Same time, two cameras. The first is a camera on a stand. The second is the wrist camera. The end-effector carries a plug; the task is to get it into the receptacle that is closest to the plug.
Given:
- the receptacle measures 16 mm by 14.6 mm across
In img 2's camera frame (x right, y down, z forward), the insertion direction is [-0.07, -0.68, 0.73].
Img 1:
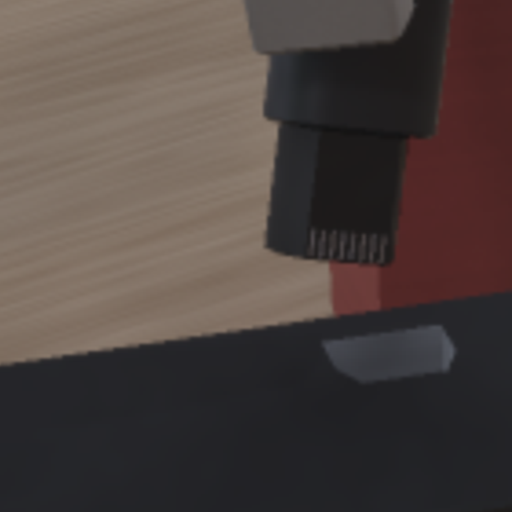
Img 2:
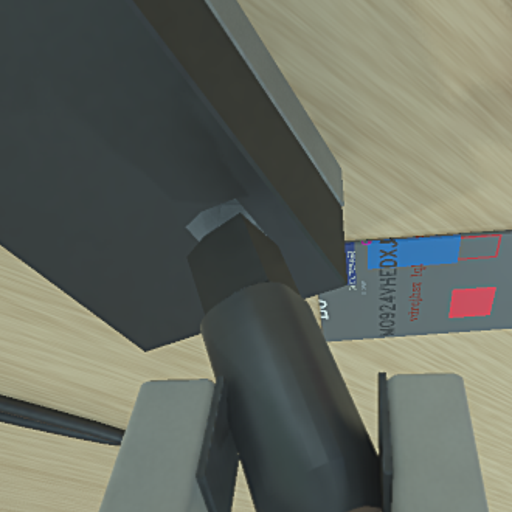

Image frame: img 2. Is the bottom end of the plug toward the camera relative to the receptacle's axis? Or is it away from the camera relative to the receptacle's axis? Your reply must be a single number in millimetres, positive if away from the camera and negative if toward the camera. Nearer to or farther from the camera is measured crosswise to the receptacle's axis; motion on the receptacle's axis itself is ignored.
-8.6
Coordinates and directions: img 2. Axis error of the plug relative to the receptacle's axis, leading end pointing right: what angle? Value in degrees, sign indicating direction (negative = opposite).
-21
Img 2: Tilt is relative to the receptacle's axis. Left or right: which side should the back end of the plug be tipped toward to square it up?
Left
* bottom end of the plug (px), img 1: x=333, y=258
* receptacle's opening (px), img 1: x=393, y=354
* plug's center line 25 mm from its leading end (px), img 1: x=356, y=69
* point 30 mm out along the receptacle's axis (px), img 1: x=382, y=142
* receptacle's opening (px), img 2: x=227, y=231
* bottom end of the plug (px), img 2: x=230, y=247
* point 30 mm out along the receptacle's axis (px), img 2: x=211, y=347
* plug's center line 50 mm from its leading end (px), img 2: x=325, y=495
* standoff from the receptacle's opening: 12.2 mm
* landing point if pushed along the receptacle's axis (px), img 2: x=236, y=205
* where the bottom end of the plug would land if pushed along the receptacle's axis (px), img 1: x=338, y=343
